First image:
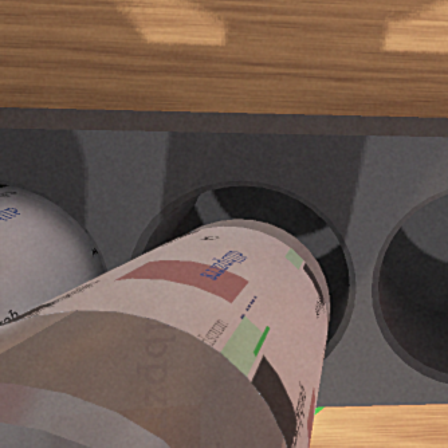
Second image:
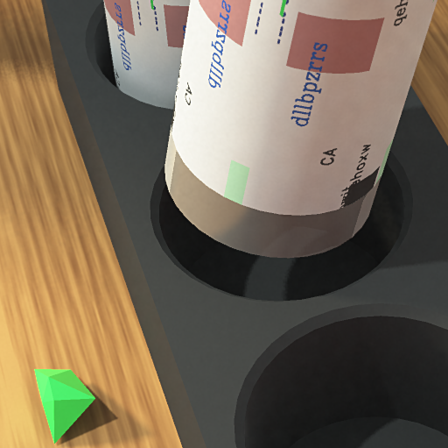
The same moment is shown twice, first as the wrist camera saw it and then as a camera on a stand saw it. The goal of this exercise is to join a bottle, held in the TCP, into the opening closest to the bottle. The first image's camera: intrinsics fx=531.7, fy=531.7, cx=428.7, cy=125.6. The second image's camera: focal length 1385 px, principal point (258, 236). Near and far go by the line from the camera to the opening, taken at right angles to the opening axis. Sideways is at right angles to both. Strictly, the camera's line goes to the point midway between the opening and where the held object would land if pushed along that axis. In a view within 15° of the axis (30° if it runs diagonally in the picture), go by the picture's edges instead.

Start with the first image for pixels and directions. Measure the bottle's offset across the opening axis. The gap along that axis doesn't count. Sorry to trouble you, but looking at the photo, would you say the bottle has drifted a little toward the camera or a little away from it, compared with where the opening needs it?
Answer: away
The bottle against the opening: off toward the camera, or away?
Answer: away
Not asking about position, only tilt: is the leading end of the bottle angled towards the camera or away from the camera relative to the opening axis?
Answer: Away
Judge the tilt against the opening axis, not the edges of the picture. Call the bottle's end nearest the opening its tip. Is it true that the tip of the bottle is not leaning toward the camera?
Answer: Yes
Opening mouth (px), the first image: (243, 289)
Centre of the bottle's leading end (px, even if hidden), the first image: (237, 310)
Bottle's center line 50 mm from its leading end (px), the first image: (177, 391)
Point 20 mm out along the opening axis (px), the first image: (223, 325)
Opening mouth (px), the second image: (281, 200)
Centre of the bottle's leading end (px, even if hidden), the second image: (268, 184)
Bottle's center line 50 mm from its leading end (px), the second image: (306, 20)
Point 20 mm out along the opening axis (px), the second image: (278, 141)
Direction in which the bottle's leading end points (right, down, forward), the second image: [-0.16, 0.67, 0.72]
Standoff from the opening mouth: 0.65 cm
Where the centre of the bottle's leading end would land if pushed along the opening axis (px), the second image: (269, 203)
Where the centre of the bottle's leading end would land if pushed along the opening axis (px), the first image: (243, 299)
